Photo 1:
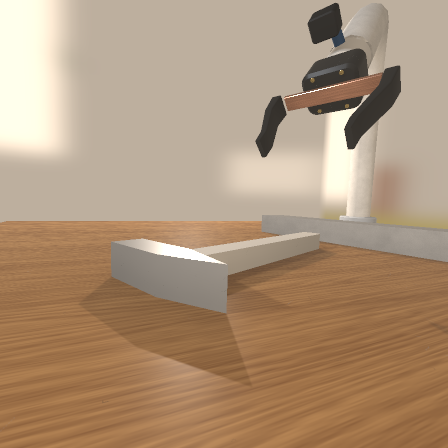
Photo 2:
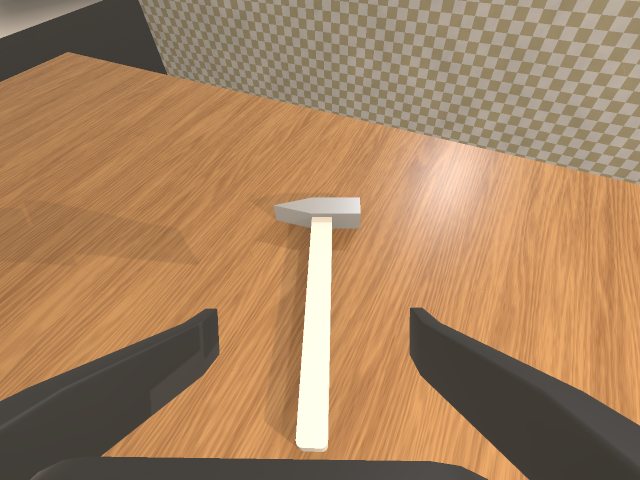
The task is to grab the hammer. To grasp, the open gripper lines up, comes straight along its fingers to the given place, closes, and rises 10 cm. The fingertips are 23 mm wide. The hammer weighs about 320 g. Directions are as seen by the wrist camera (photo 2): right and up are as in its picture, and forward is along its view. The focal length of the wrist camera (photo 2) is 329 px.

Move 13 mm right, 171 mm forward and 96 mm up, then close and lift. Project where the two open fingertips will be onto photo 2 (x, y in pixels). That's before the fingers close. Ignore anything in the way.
[284, 187] and [375, 185]

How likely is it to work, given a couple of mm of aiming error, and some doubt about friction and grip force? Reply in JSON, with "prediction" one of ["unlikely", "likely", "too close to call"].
{"prediction": "unlikely"}

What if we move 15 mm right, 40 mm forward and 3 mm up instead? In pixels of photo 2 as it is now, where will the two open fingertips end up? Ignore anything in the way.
[263, 307] and [415, 306]

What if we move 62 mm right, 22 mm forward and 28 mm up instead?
[345, 268] and [514, 267]

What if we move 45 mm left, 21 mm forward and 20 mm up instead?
[146, 284] and [313, 283]

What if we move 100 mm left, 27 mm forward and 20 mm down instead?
[53, 353] and [213, 354]
